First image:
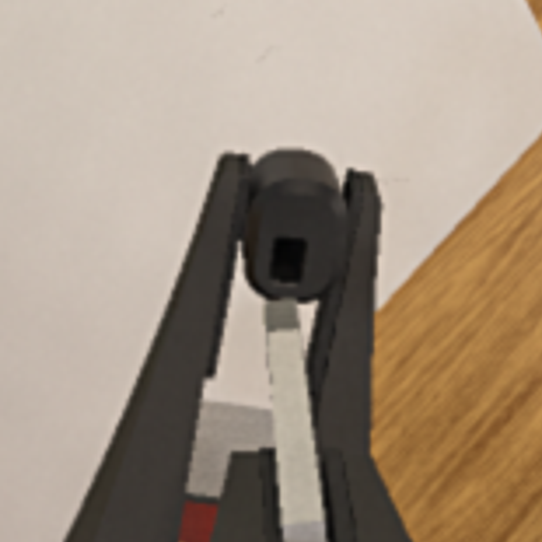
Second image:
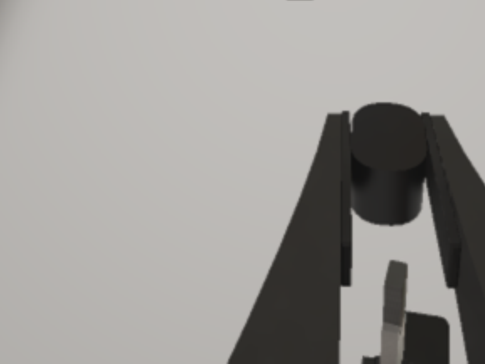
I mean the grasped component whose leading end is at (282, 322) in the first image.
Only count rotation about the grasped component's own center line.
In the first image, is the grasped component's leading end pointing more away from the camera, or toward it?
Away

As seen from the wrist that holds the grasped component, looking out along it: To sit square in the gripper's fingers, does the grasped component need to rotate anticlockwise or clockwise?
Clockwise

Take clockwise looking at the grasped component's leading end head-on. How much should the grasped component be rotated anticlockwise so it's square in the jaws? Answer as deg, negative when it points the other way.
7.5
